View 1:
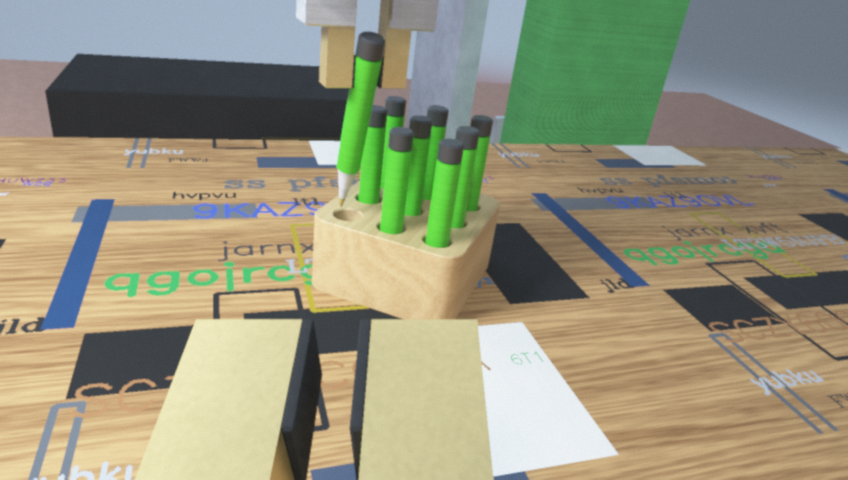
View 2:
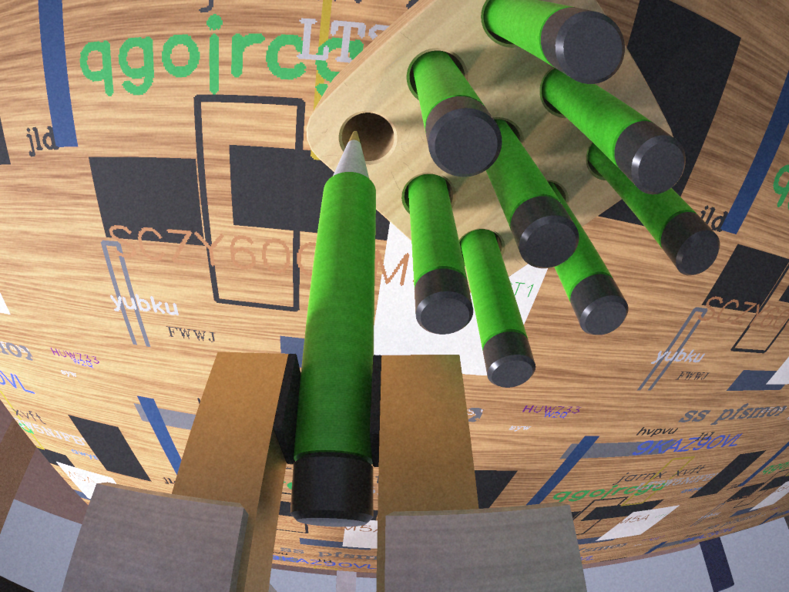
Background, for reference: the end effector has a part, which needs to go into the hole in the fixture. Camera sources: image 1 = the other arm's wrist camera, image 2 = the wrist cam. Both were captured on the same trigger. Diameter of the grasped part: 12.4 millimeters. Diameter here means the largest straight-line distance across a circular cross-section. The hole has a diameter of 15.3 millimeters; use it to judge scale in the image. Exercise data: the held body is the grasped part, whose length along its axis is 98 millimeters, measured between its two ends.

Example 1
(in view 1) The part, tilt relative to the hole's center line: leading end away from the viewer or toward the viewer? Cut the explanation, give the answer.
away
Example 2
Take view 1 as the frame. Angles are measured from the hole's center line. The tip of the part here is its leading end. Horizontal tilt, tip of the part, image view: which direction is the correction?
Right
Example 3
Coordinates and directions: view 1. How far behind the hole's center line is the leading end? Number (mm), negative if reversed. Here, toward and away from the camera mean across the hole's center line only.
1.8
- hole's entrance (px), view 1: (347, 214)
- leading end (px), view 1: (340, 206)
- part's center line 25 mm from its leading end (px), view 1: (347, 169)
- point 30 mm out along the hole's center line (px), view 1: (351, 163)
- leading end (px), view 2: (355, 132)
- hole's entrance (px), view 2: (367, 138)
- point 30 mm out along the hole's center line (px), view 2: (361, 181)
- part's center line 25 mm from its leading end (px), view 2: (350, 189)
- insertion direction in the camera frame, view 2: [0.00, -0.64, 0.77]
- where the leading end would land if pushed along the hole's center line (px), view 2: (356, 128)
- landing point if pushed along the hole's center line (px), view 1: (340, 212)
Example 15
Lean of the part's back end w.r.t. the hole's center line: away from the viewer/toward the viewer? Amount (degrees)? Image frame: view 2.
13 degrees away
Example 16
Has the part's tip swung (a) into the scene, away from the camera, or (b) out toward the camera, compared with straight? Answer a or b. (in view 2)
b
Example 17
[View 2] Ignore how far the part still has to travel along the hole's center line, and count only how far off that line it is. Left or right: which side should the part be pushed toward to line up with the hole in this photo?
right
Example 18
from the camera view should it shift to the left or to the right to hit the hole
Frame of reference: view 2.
to the right
